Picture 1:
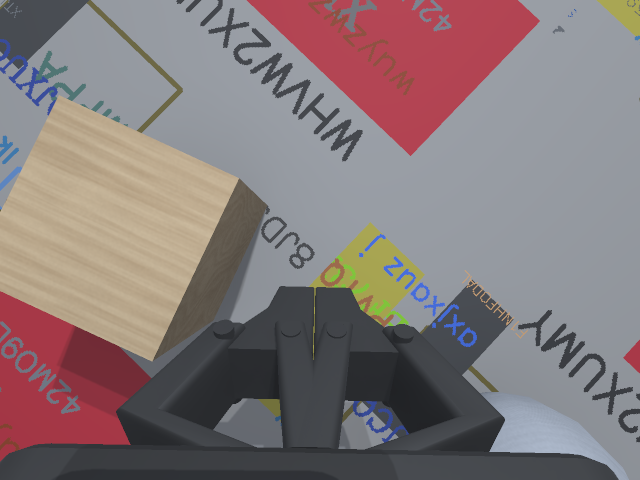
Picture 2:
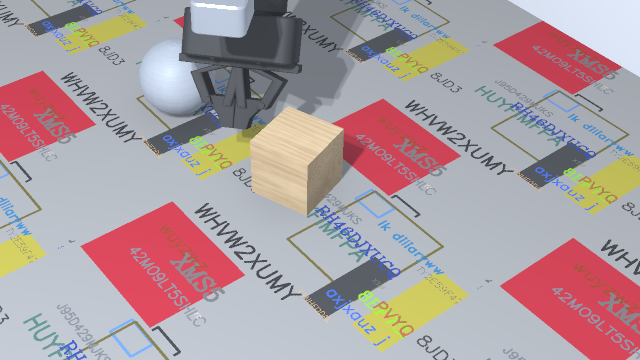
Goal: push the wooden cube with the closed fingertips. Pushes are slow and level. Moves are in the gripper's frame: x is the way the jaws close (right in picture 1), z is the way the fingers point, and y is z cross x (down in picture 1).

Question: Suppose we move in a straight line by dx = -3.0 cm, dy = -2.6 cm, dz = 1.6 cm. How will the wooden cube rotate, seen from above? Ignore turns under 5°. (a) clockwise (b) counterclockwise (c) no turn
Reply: b

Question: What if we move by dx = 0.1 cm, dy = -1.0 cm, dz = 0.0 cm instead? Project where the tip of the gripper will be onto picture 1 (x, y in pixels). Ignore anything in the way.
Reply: (317, 284)

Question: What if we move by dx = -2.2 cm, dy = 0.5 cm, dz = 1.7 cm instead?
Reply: (250, 284)

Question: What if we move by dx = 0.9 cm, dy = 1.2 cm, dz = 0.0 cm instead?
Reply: (344, 341)

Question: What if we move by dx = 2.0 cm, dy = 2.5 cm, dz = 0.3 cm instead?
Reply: (373, 361)

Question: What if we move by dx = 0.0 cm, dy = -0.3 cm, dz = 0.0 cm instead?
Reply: (314, 302)
